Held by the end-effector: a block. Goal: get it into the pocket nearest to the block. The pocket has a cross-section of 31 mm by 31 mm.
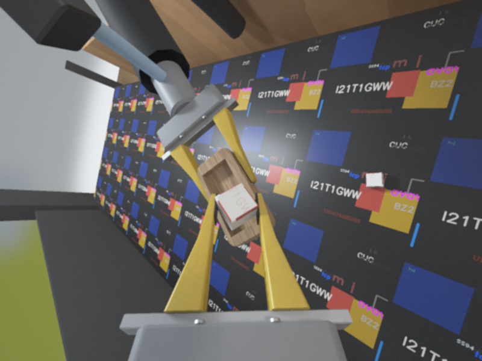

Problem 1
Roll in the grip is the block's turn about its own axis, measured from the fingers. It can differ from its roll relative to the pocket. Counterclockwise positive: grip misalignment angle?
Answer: +32°

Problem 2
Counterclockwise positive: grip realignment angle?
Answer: -32°

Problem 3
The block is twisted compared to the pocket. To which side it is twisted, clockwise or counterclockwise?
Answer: Counterclockwise

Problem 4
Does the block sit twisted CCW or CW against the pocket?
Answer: It sits twisted 7° CCW.

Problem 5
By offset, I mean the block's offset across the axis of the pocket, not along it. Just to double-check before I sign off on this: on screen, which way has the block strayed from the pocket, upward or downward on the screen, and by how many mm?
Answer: Upward, 2.1 mm

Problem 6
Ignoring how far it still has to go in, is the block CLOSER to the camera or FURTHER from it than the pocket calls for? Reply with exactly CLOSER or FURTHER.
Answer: CLOSER

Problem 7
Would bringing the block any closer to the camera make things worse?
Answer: Yes

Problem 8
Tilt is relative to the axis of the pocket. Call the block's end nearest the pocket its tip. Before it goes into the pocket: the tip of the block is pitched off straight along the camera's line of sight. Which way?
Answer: Away from the lens

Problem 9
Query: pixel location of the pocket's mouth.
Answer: x=236, y=213

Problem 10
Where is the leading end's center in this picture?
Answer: x=236, y=211

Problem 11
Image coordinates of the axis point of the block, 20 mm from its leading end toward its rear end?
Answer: x=236, y=201

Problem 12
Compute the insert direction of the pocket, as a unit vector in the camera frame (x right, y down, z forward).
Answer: [0.41, 0.18, 0.89]

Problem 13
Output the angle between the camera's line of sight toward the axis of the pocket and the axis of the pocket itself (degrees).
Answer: 25 degrees

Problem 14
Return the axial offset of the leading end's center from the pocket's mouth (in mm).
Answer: 16.6 mm

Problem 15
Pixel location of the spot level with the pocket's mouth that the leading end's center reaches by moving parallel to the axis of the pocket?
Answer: x=244, y=212

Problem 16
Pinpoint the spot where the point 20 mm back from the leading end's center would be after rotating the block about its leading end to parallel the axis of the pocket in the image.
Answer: x=225, y=210
